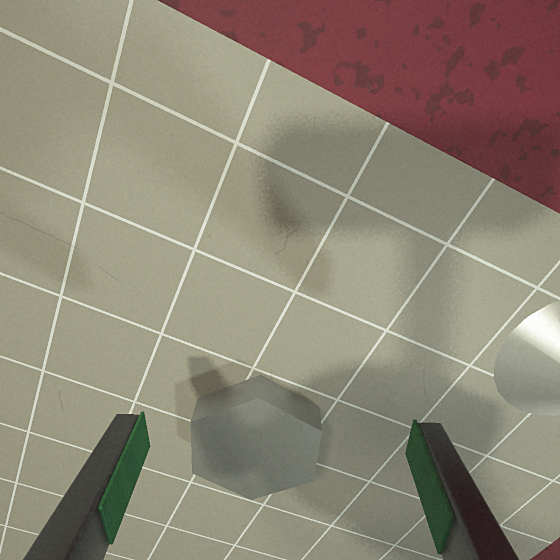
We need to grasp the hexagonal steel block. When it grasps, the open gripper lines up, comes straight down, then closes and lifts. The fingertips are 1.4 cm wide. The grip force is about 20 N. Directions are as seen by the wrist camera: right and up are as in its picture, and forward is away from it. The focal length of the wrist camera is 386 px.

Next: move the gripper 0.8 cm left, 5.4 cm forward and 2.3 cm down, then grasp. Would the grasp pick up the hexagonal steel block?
Yes

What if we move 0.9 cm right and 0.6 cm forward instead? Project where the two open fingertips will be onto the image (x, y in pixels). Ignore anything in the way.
(185, 420) and (432, 427)

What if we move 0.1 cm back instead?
(145, 431) and (410, 438)

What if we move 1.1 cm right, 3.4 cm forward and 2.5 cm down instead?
(209, 461) and (408, 466)

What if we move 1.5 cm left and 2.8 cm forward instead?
(131, 399) and (340, 404)
